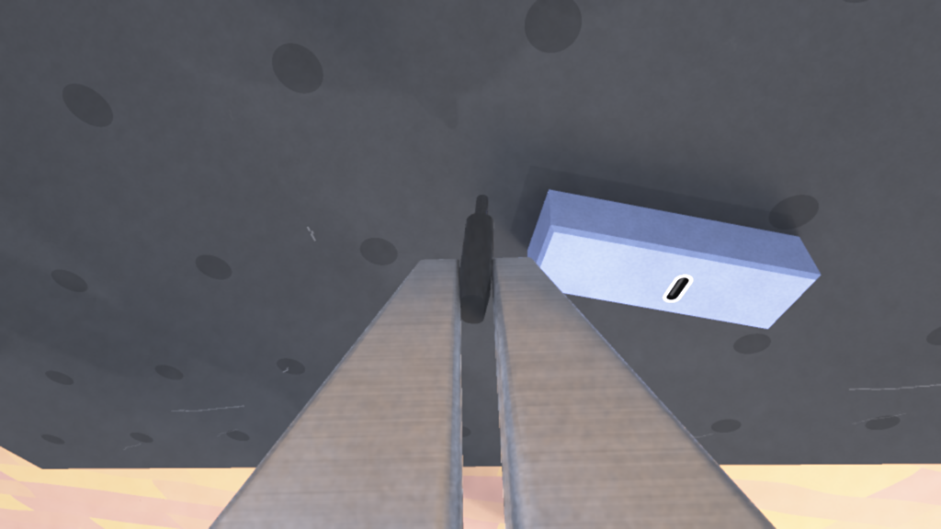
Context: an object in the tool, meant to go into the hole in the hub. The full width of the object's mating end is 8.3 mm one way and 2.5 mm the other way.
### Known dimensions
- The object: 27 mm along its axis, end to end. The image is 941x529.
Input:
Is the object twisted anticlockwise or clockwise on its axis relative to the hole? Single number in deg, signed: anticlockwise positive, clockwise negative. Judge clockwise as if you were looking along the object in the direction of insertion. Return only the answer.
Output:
+10.1
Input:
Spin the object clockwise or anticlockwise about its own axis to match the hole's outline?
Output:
clockwise
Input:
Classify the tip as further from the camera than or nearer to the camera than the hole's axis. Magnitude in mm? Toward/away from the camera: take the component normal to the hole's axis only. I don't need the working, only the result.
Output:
38.3 mm nearer
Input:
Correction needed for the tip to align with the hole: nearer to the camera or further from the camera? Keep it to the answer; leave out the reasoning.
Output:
further
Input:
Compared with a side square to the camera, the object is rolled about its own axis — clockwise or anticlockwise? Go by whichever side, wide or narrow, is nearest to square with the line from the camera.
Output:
anticlockwise
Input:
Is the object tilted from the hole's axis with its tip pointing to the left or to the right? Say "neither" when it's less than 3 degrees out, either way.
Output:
neither
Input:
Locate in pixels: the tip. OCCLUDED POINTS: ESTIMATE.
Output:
(482, 209)
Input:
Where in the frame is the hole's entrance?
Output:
(677, 288)
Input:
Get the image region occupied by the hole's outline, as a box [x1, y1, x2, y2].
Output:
[666, 276, 689, 300]
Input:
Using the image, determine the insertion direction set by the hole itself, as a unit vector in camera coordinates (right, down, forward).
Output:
[0.08, -0.70, 0.71]
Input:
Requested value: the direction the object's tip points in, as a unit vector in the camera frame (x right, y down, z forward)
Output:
[0.08, -0.70, 0.71]
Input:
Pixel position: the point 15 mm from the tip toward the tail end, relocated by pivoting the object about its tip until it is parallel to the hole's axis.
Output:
(477, 260)
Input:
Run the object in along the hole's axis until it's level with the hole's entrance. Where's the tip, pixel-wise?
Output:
(484, 192)
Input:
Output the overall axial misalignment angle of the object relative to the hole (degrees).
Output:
0.0
